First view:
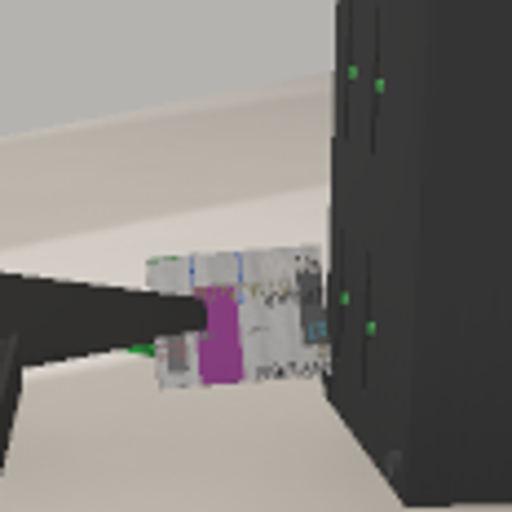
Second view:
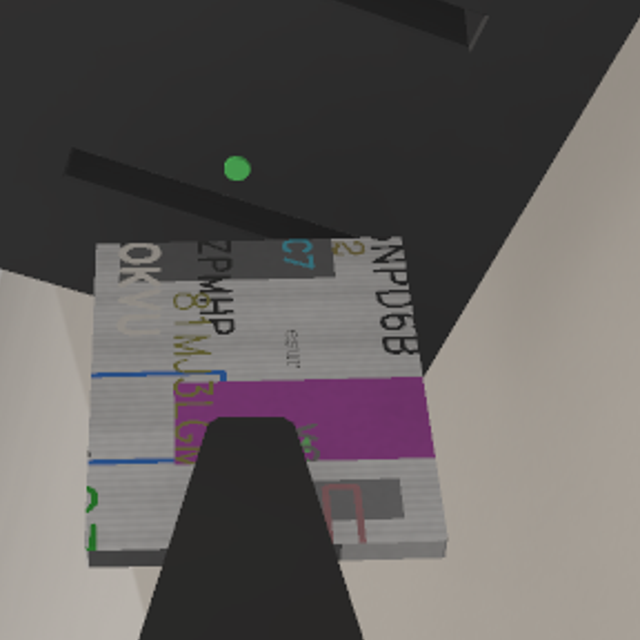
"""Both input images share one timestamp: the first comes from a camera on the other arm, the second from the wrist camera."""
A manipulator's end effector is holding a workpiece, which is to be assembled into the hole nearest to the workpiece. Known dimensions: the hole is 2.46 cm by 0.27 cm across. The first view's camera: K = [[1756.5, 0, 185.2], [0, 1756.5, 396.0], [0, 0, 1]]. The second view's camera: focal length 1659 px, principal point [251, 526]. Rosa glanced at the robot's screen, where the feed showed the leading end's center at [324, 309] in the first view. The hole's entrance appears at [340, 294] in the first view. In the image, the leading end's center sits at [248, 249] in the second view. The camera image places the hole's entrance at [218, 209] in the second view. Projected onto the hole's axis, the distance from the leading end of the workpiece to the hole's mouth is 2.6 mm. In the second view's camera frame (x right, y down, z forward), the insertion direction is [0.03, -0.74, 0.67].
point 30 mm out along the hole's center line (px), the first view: [178, 297]
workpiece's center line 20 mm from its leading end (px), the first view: [218, 318]
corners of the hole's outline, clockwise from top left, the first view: [341, 227], [344, 230], [339, 361], [336, 357]
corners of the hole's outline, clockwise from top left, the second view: [74, 149], [367, 241], [355, 266], [65, 176]
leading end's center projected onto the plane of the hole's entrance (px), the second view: [249, 228]
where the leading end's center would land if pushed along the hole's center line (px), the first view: [338, 309]

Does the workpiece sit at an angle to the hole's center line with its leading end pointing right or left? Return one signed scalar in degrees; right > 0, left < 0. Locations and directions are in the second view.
-4

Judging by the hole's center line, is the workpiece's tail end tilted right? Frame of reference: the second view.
yes

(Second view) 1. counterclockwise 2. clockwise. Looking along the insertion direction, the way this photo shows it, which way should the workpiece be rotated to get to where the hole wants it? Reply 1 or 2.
2

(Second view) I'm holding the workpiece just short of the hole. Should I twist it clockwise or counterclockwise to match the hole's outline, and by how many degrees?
Clockwise, 20 degrees.

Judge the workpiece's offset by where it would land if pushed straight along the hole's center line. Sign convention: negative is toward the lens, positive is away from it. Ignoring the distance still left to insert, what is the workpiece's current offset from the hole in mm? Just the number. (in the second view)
1.7

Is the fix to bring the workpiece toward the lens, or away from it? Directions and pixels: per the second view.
Toward the lens, 1.7 mm.
